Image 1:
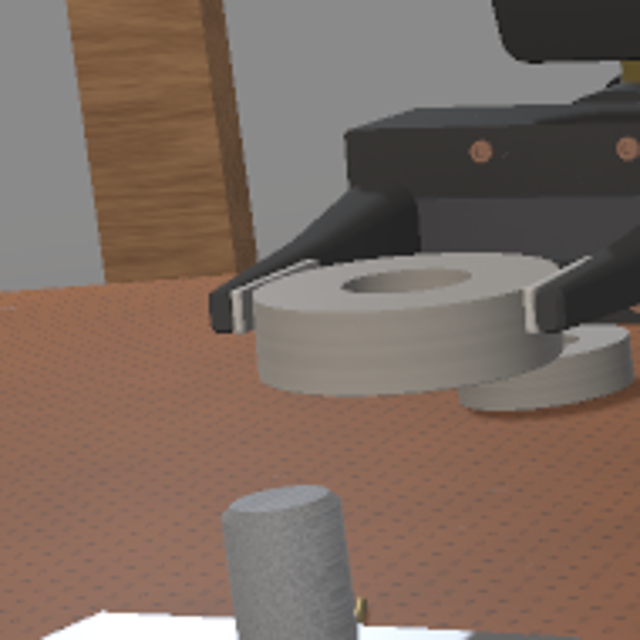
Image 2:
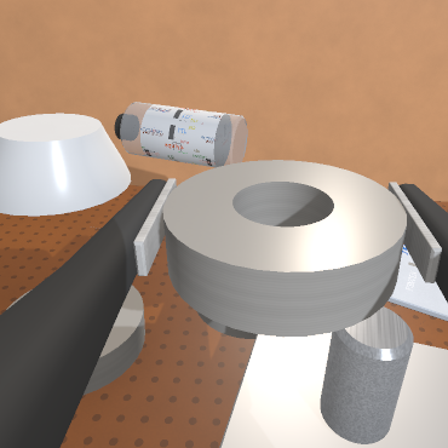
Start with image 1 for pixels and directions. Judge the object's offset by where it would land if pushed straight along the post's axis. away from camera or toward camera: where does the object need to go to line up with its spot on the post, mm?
away from camera, 10 mm

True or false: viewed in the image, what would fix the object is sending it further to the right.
False

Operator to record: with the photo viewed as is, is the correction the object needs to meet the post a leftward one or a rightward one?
Leftward

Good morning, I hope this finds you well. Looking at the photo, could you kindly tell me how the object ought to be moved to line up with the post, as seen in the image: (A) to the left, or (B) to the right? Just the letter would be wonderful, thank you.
A

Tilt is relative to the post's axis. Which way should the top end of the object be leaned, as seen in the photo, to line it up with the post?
Left

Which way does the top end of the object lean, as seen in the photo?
Right
